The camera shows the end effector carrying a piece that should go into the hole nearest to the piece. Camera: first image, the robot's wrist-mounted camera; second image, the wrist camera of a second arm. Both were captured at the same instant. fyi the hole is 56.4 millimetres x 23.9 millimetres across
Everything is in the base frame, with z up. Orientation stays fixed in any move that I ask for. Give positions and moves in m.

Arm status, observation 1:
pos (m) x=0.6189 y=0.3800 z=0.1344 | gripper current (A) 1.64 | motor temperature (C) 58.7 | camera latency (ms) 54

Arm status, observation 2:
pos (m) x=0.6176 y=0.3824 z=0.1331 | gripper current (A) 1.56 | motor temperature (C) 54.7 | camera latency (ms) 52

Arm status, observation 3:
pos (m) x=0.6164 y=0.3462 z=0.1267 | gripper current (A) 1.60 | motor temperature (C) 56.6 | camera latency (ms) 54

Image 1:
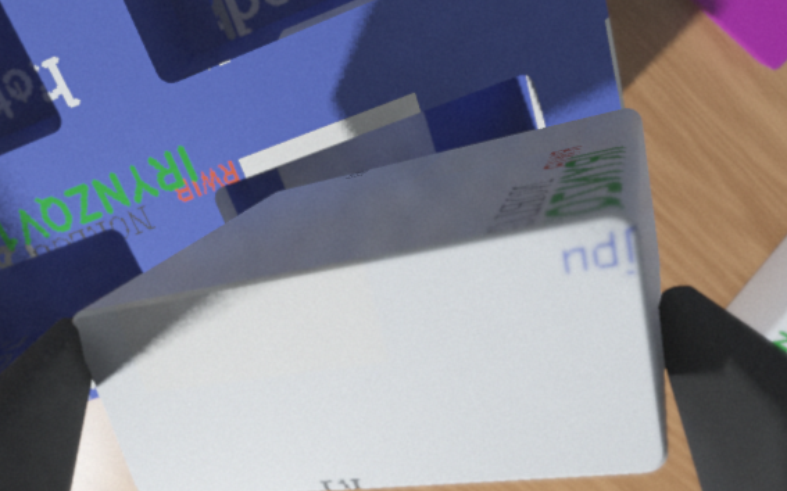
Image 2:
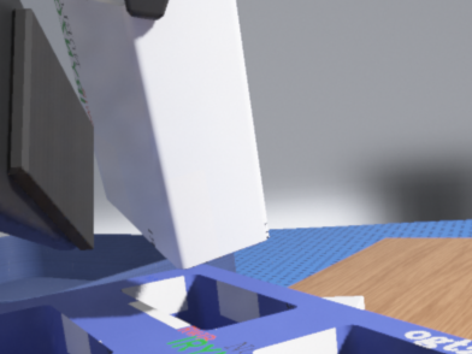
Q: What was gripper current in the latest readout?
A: 1.60 A
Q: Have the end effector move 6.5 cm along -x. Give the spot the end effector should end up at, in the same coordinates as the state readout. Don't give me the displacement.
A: x=0.5514 y=0.3462 z=0.1267
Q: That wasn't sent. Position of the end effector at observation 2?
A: x=0.6176 y=0.3824 z=0.1331
